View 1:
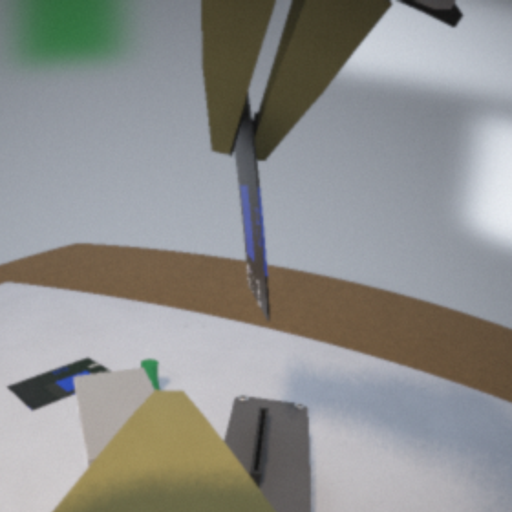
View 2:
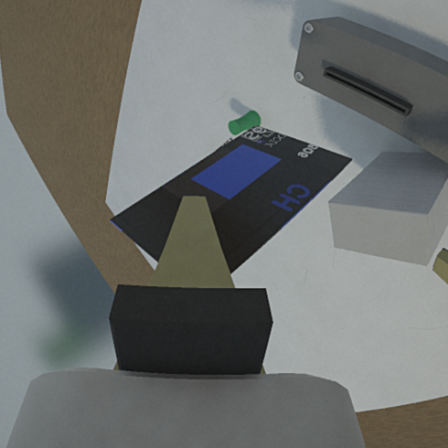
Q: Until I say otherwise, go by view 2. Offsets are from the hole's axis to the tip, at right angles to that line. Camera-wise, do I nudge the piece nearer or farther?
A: nearer
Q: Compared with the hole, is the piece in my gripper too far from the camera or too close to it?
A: It's too far from the camera.
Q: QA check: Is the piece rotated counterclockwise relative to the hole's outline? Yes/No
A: Yes
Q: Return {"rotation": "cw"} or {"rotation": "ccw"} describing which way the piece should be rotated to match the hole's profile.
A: {"rotation": "cw"}
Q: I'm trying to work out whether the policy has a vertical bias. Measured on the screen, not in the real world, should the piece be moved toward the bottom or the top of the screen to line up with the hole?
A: Top
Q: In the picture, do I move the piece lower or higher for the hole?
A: Move it higher in the picture.
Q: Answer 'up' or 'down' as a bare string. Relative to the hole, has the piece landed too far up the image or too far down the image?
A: down
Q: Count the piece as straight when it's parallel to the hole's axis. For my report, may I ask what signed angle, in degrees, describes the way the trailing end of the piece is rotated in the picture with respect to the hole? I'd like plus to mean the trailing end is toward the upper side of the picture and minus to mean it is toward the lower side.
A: -5.3°
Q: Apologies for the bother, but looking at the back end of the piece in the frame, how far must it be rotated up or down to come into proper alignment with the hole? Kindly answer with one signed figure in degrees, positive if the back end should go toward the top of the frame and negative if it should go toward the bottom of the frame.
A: +5.3°
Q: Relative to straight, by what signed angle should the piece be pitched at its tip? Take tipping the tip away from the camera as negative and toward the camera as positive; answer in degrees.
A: -6.0°
